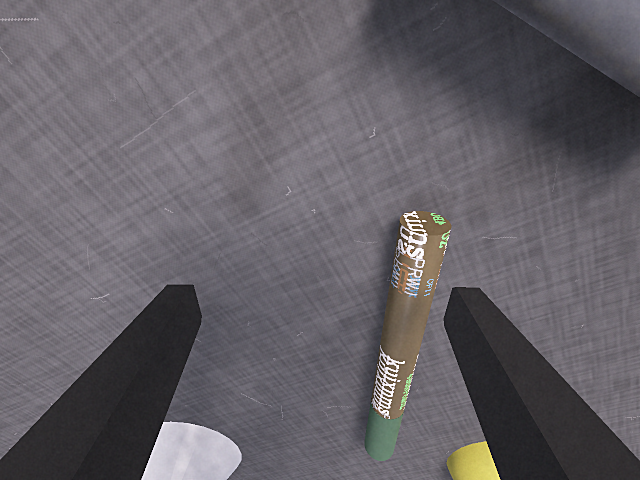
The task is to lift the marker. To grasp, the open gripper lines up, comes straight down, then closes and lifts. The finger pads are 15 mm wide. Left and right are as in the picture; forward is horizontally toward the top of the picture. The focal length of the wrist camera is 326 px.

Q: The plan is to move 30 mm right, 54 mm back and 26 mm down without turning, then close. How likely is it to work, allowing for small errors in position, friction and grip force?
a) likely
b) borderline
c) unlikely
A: a
